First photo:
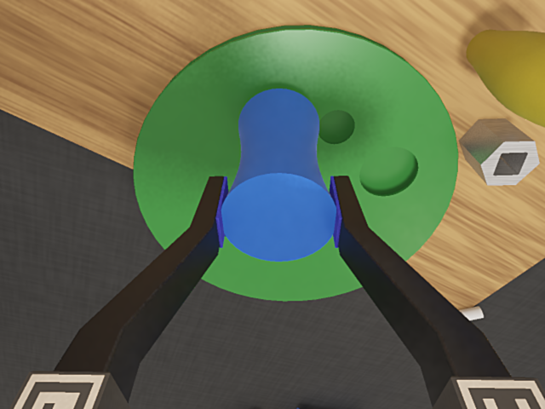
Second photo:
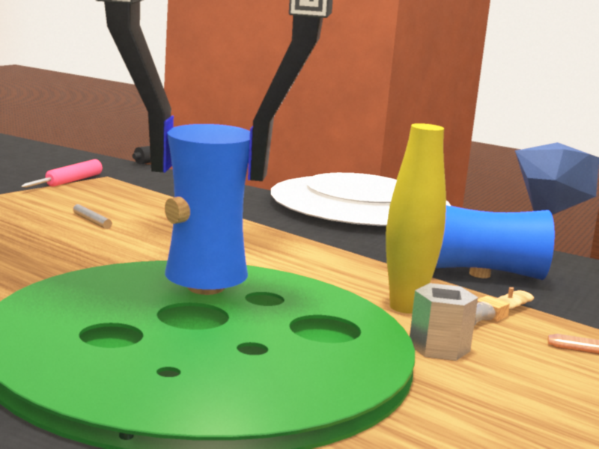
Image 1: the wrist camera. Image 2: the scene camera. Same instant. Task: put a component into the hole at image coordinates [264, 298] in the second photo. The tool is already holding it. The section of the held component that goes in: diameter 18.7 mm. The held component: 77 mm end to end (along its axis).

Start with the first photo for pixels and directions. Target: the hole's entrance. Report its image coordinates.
(336, 127)
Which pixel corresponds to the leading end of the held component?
(278, 121)
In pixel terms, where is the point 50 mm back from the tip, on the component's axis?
(278, 177)
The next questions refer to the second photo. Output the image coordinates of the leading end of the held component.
(206, 287)
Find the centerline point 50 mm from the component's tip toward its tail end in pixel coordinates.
(209, 189)
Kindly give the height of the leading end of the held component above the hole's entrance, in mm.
0.5 mm
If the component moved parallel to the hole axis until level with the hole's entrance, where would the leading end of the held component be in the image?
(206, 288)
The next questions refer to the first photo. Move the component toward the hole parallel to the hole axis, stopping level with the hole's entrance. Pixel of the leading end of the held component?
(278, 121)
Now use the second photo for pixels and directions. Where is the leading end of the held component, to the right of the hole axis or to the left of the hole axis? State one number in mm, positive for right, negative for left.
-28.7
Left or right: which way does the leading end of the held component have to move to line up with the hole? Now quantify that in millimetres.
Right, 28.7 mm
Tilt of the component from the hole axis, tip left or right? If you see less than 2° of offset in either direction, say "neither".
neither
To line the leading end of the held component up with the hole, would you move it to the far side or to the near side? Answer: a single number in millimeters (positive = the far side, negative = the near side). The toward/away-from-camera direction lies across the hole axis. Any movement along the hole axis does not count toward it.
-8.8
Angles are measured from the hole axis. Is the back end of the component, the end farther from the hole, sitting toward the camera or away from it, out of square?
Toward the camera
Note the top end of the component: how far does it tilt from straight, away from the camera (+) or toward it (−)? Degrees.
-2°
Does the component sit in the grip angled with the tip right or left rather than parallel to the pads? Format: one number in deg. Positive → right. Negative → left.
0
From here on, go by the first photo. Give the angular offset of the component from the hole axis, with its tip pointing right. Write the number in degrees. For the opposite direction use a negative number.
1
